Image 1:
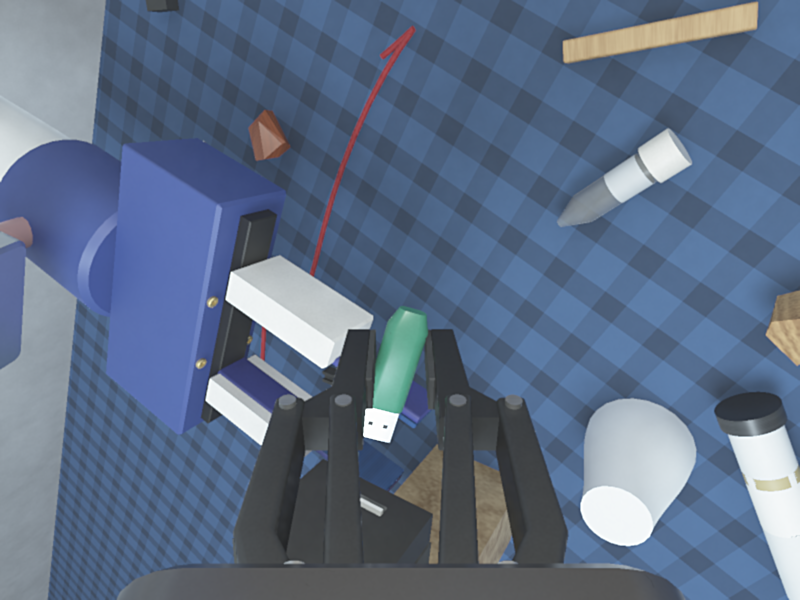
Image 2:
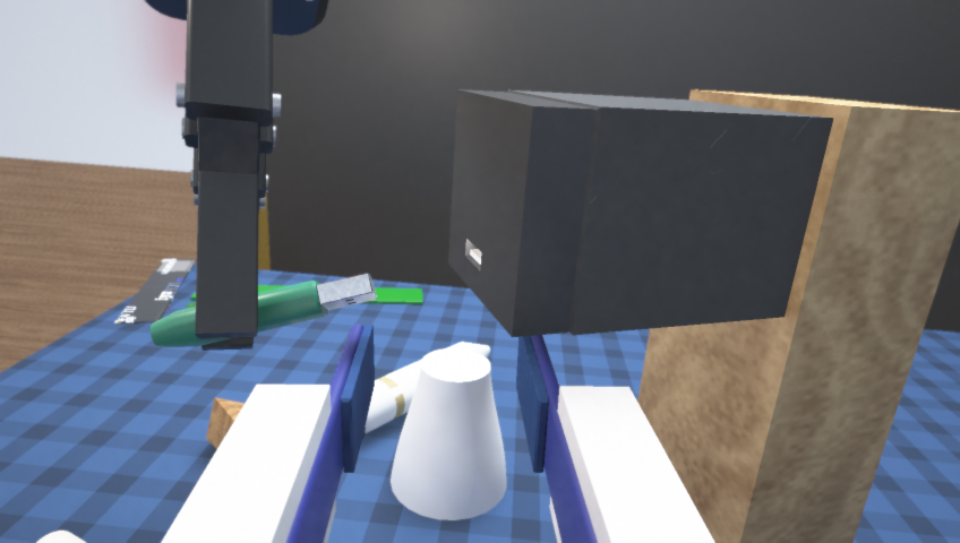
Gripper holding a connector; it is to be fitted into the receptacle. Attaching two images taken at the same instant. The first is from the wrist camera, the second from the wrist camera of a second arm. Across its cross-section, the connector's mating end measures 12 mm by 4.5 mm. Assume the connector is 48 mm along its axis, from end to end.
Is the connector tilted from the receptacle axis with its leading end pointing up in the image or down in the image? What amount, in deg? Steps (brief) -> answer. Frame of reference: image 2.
Leading end at x=373, y=286
30 mm back along its center line: x=242, y=316
If it were straight, that would be at x=235, y=293
The difference has a component of 24.1 px down in the image
At about 4.48 px/mm, that's 24.1 / 4.48 = 5.4 mm
Its rear end leans asin(5.4 / 30) = 10° that way, so its leading end points up in the image
Answer: 10° up

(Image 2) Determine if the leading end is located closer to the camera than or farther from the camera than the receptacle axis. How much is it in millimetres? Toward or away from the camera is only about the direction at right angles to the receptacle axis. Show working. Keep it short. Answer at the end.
Image 2: leading end at x=373, y=286, receptacle at x=473, y=254
Image 1: leading end at x=373, y=435, receptacle at x=369, y=504
Let g be the gap along the axis, d the offset away from image 2's camera, and s the offset downward in image 2
s ≈ 6.8 mm
In image 2 it looks 23.7 mm out along the axis: 0.95 g + 0.31 d - 0.01 s = 23.7
In image 1 it looks 0.0 mm across the axis (right is positive): 0.98 d + 0.2 s = 0.0
Solving: g = 25.5 mm, d = -1.4 mm
Answer: 1.4 mm closer

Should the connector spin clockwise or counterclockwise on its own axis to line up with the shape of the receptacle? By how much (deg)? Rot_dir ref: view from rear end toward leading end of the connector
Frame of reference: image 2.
31° clockwise

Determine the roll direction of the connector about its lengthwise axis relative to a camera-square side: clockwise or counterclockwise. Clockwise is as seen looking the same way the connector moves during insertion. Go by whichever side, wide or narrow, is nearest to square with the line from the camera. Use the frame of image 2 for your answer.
Counterclockwise

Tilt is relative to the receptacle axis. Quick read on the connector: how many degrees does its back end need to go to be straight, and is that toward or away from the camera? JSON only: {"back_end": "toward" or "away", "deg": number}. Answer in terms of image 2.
{"back_end": "toward", "deg": 11}

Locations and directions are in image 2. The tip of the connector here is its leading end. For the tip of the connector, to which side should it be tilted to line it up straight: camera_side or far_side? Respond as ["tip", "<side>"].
["tip", "far_side"]
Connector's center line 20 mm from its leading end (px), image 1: x=389, y=386
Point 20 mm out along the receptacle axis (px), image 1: x=372, y=461
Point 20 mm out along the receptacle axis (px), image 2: x=393, y=257
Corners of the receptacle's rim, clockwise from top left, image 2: x=466, y=238, x=481, y=252, x=480, y=271, x=465, y=255
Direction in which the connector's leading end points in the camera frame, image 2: [0.97, -0.22, 0.13]
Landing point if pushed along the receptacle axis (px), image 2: x=476, y=281
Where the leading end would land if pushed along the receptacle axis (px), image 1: x=370, y=490

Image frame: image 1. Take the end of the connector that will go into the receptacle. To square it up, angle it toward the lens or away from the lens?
Away from the lens

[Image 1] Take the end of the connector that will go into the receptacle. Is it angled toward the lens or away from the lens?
Toward the lens
